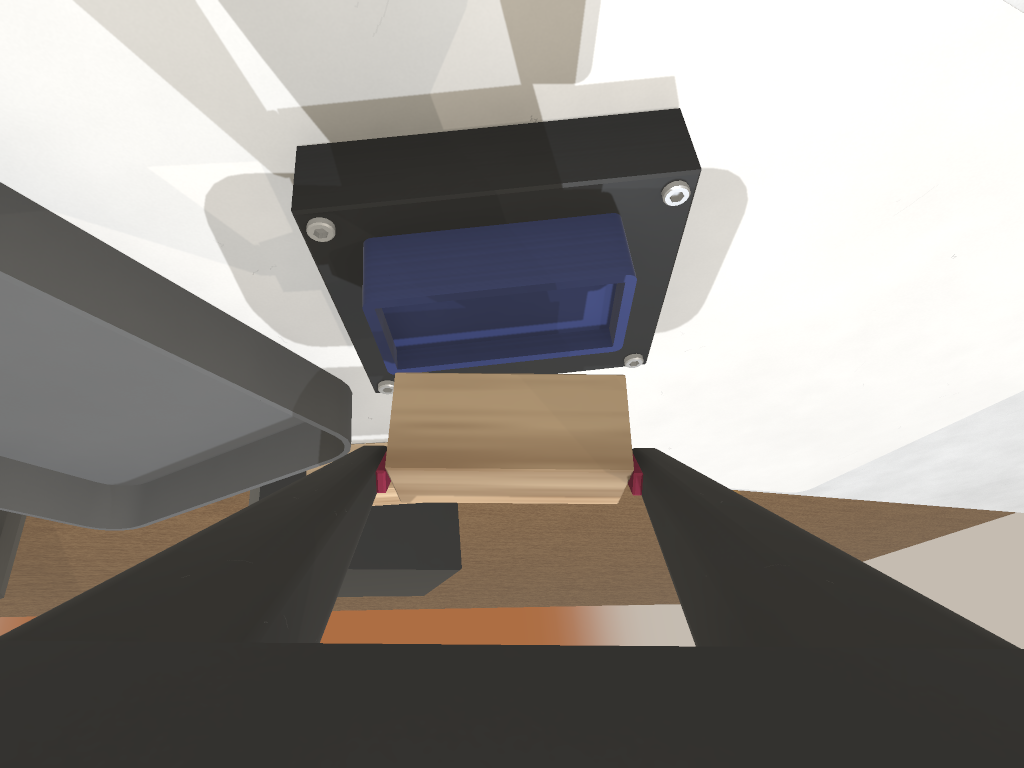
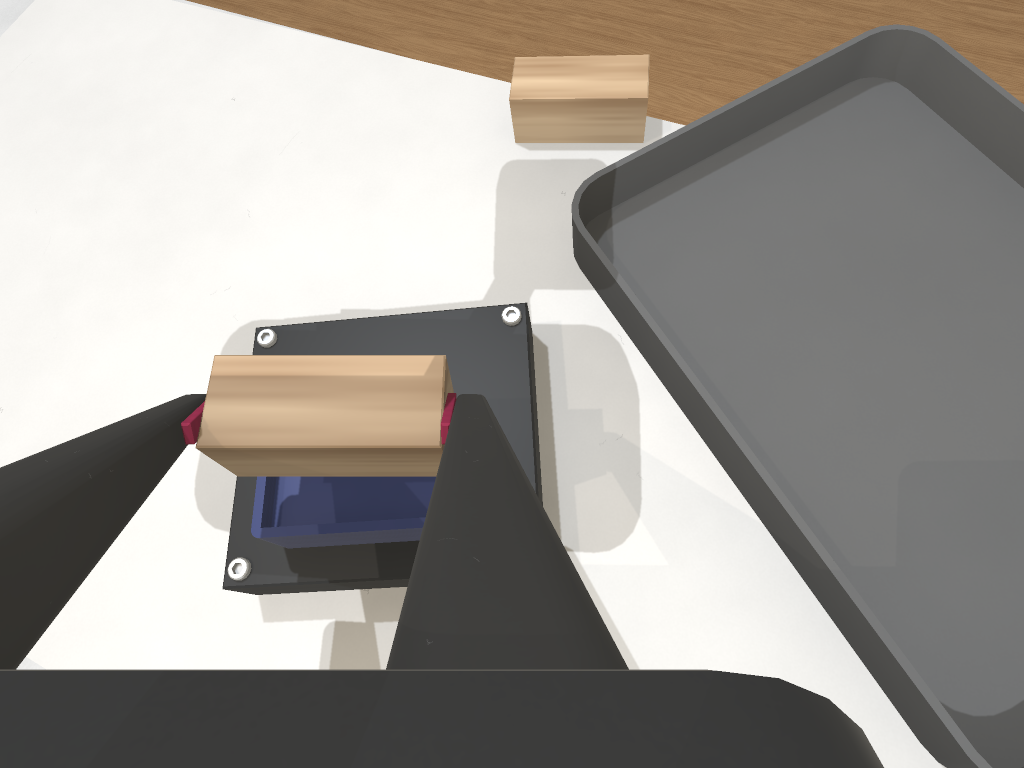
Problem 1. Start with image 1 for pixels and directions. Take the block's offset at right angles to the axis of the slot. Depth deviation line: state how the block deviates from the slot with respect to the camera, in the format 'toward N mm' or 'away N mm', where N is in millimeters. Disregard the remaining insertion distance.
away 5.4 mm
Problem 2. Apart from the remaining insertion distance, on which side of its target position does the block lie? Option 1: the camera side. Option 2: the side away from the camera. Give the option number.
2
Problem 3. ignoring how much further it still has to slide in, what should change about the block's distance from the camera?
make it closer
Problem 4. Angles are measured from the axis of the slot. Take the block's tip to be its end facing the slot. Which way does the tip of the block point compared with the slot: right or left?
Right
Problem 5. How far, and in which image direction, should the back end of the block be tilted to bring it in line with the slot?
6° to the right
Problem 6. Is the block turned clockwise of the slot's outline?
Yes.
